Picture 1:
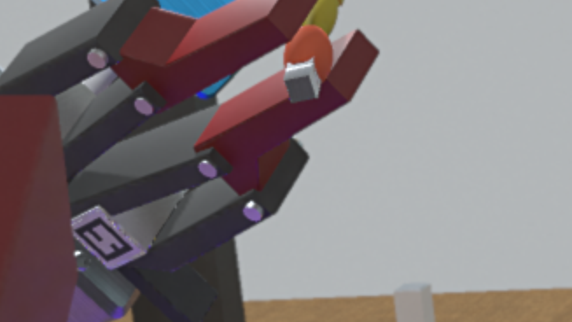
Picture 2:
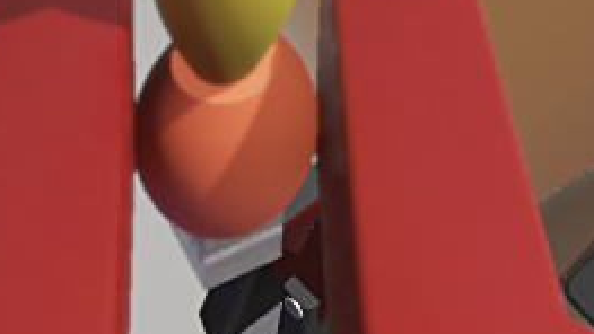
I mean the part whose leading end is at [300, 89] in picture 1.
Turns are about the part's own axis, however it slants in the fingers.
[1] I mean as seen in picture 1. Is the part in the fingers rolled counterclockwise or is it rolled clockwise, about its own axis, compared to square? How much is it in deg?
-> clockwise, 26°
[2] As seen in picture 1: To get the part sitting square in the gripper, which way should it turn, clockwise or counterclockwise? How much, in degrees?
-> counterclockwise, 26°
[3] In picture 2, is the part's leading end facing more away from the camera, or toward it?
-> away
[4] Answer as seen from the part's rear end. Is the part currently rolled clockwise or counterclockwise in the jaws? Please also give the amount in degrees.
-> counterclockwise, 26°
